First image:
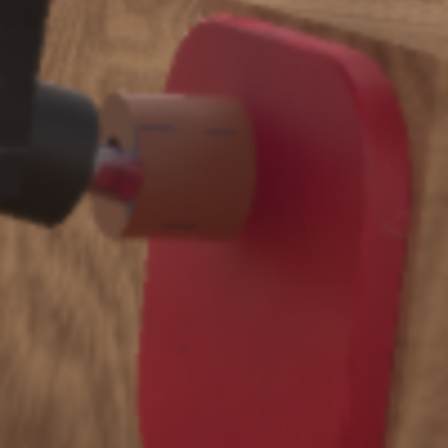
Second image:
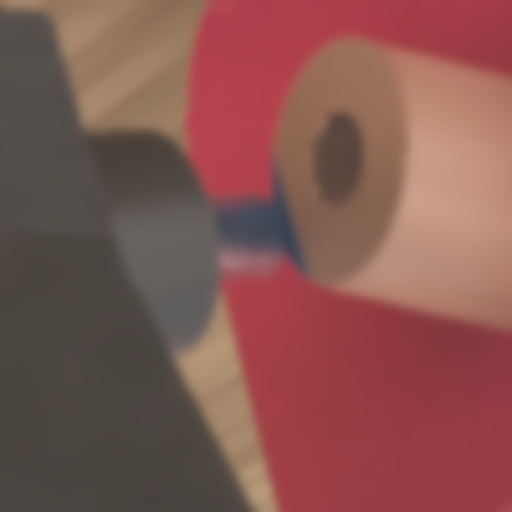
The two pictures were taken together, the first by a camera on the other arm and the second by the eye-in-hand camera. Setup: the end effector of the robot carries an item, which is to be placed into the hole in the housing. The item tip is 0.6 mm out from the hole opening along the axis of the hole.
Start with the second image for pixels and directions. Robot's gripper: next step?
Swing the item's back end 14 degrees up in the image and 6 degrees away from the camera, pivoting on its leading end. Shift the item 4.5 mm up in the image and 4.7 mm towards the camera. Then push it straight in.
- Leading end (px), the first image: x=131, y=180
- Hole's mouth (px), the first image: x=112, y=165
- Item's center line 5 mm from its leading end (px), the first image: x=77, y=164
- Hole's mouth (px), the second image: x=336, y=159
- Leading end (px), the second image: x=262, y=234
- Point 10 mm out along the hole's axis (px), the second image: x=153, y=114
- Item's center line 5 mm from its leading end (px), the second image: x=178, y=238
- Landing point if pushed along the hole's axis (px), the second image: x=272, y=236
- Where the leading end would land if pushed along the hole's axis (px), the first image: x=138, y=180
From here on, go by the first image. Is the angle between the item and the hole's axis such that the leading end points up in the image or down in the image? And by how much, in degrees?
Down, 13 degrees
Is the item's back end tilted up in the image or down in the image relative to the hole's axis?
Up
